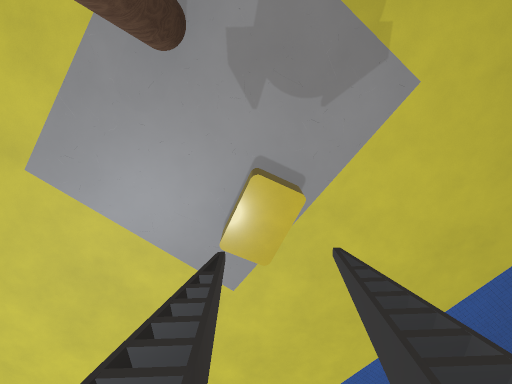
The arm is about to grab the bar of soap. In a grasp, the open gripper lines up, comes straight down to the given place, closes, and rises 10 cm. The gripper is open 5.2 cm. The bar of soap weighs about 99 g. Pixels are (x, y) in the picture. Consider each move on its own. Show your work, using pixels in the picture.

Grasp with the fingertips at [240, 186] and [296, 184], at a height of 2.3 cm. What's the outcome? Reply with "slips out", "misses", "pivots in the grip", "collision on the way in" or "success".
Way in: clear.
The fingers overlap it by 0.2 cm from their tips.
They meet a corner or a slope.
That's too steep for friction to hold.
Answer: slips out

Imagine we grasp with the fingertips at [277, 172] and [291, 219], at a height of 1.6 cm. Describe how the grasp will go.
Way in: a finger hits the bar of soap at [290, 224].
Answer: A finger hits the bar of soap on the way in.
